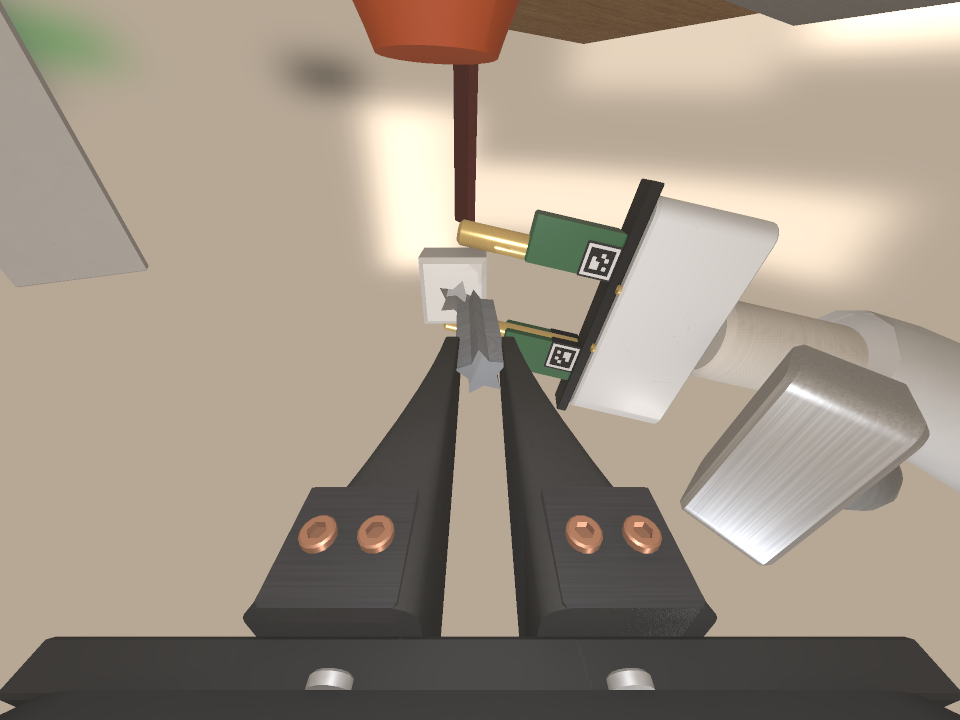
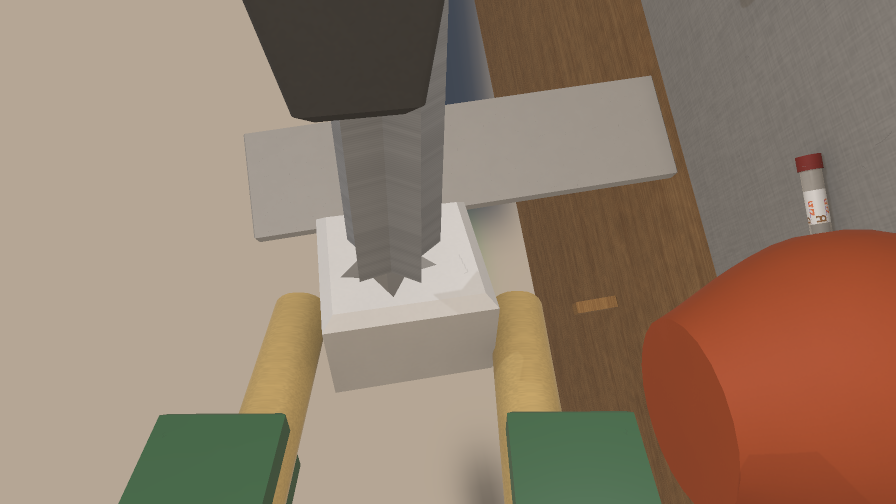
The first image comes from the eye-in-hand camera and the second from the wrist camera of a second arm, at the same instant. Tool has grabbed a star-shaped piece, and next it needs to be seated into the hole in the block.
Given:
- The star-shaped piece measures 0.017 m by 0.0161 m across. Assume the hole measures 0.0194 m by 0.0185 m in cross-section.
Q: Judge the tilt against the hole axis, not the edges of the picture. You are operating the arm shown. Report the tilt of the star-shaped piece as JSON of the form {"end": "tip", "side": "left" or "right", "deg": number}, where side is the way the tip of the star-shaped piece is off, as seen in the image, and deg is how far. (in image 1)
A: {"end": "tip", "side": "left", "deg": 3}

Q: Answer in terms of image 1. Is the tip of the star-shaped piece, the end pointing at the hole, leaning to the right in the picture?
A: No

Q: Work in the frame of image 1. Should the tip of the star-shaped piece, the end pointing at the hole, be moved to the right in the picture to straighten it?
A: Yes

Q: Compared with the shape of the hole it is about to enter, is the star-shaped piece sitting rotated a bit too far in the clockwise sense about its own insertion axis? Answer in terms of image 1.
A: No

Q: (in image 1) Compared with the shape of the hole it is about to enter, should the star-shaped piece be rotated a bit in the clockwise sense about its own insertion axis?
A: Yes

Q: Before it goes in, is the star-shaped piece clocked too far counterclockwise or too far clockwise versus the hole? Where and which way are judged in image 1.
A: counterclockwise

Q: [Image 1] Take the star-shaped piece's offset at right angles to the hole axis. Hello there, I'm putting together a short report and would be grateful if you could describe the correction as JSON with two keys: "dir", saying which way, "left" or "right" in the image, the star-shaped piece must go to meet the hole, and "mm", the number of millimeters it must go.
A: {"dir": "left", "mm": 9.5}

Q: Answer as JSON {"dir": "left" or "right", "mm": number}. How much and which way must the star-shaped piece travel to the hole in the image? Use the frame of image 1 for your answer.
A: {"dir": "left", "mm": 9.5}

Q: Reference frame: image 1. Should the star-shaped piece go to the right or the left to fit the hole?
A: It should go to the left.

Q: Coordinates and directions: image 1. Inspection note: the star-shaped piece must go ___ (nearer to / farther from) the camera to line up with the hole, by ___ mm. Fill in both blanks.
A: Farther from, 1.7 mm

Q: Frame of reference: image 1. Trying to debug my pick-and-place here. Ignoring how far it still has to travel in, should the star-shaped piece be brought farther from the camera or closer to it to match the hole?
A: Farther
